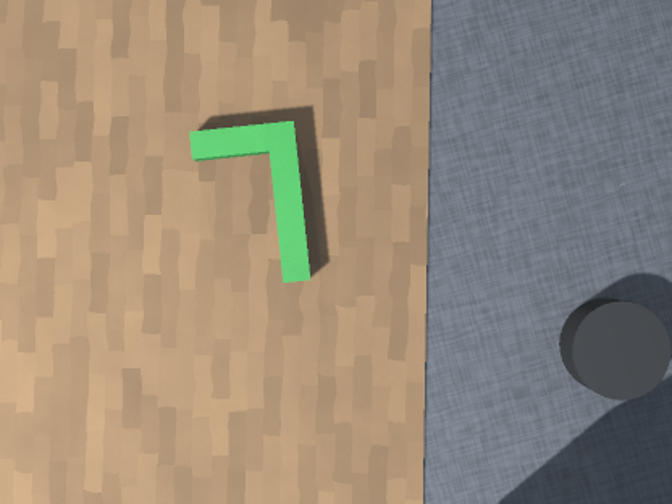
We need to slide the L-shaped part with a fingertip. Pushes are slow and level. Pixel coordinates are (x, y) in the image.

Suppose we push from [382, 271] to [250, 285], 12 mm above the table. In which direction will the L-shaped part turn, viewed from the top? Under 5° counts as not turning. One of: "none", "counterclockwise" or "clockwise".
clockwise

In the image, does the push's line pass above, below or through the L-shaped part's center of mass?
Below it

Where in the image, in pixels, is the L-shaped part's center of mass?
[269, 182]

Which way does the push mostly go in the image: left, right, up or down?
left
